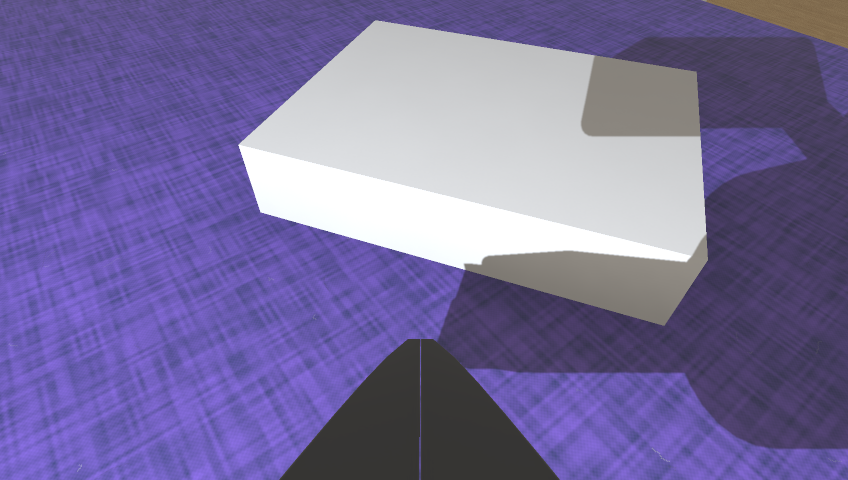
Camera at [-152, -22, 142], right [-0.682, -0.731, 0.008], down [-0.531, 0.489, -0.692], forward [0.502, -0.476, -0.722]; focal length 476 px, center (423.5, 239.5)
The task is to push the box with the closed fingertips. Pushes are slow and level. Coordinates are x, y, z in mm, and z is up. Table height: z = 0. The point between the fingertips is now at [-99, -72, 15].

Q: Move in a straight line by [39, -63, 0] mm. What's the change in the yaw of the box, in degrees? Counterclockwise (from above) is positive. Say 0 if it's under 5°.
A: 0
